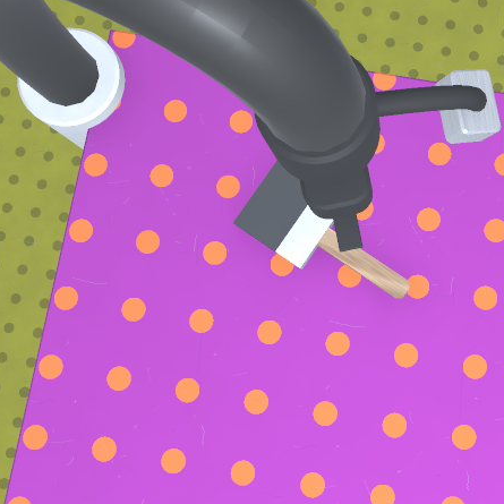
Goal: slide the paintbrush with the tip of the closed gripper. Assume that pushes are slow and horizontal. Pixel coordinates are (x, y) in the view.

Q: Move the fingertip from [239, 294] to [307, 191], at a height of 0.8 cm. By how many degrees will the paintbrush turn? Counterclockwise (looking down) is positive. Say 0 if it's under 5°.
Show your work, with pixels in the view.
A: In the view, it goes mostly up.
The center of mass is at [313, 229].
The push's line passes left of the center of mass.
Pushing up, left of the center of mass, turns it clockwise.
Answer: -37
